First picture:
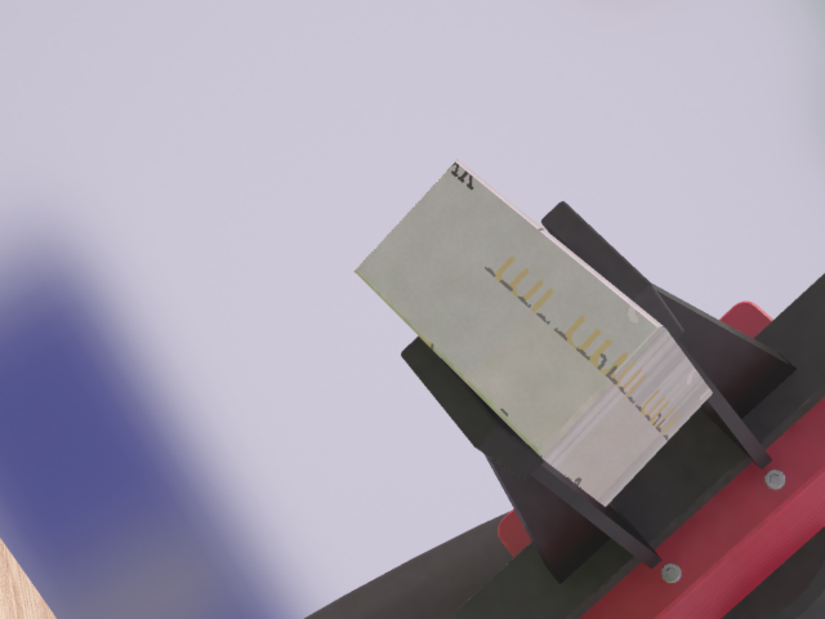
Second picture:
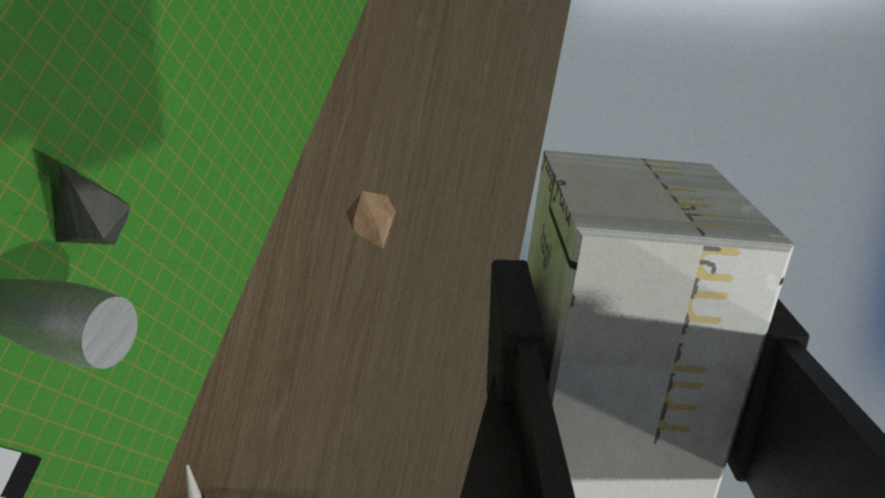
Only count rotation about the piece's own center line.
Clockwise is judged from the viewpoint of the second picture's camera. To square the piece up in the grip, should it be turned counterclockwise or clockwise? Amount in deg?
4.4° counterclockwise
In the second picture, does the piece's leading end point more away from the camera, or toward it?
away
